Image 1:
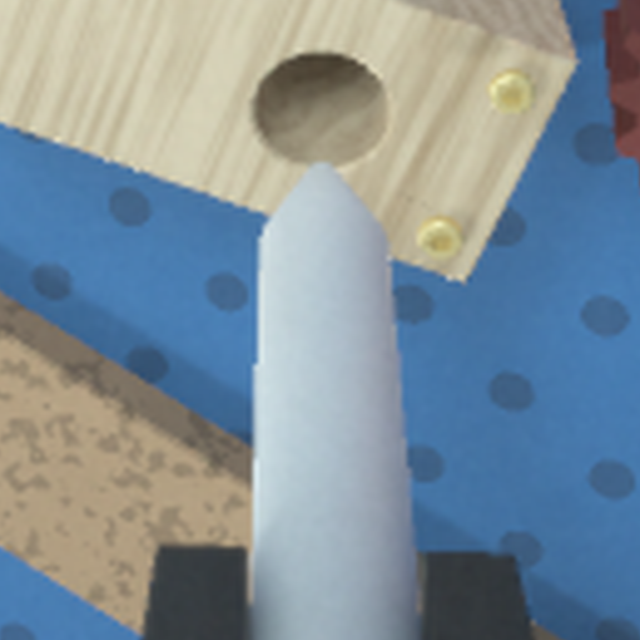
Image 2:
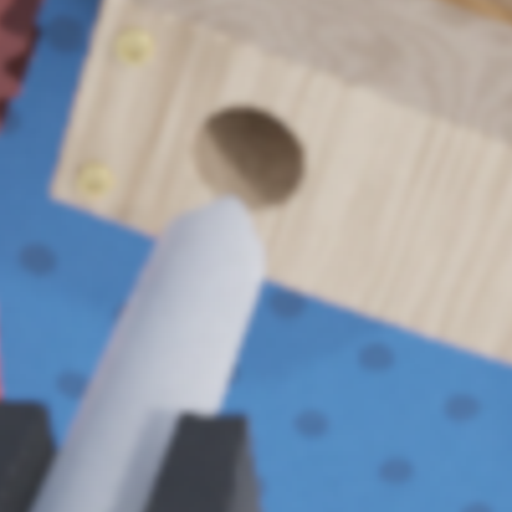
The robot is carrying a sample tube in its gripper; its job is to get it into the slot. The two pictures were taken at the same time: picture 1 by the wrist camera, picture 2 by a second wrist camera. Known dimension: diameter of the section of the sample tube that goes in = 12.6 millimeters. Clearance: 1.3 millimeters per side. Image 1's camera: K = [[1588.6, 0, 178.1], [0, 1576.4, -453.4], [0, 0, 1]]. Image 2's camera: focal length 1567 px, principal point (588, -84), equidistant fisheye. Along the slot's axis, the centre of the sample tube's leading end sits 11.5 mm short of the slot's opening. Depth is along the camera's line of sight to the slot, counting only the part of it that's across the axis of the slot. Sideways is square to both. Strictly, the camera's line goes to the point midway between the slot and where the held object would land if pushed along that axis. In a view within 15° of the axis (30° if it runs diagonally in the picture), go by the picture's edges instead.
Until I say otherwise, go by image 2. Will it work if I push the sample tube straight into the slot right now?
Yes. It's lined up and straight, so push it straight in.
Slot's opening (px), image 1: (322, 113)
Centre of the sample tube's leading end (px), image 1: (322, 174)
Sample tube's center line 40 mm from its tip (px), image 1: (331, 499)
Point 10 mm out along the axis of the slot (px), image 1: (324, 171)
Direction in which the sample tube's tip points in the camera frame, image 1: [0.07, -0.27, 0.96]
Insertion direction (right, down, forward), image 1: [0.07, -0.27, 0.96]
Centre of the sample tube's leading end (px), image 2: (230, 208)
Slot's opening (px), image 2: (246, 159)
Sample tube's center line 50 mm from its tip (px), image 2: (128, 462)
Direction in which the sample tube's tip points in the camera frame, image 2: [0.00, -0.32, 0.95]
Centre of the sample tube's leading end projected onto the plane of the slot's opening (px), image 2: (248, 164)
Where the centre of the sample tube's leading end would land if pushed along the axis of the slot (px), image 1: (320, 107)
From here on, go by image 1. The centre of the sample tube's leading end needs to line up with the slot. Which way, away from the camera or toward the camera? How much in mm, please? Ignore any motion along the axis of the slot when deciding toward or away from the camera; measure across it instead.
Away, 0.8 mm
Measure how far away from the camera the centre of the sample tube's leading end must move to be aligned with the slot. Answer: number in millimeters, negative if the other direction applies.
0.8
